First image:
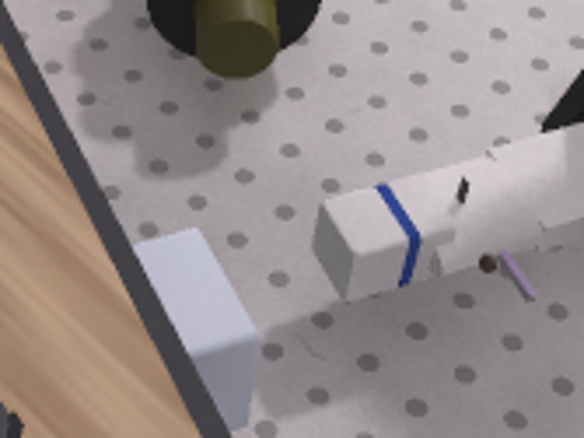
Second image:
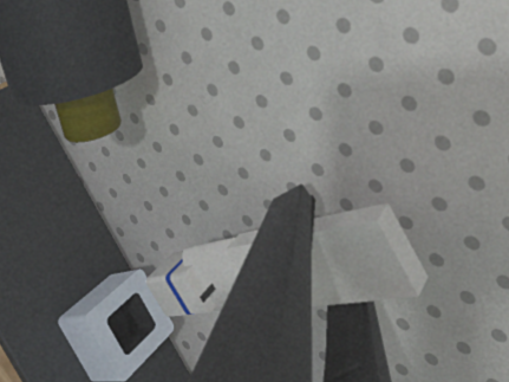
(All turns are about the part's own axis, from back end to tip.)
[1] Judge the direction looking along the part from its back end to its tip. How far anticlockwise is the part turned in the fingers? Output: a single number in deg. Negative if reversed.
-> -8

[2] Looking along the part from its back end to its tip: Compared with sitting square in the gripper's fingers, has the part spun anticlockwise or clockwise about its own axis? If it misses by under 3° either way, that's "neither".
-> clockwise

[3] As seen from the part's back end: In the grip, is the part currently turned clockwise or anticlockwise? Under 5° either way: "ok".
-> clockwise

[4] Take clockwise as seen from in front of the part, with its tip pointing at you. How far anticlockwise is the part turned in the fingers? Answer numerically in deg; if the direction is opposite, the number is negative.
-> 8
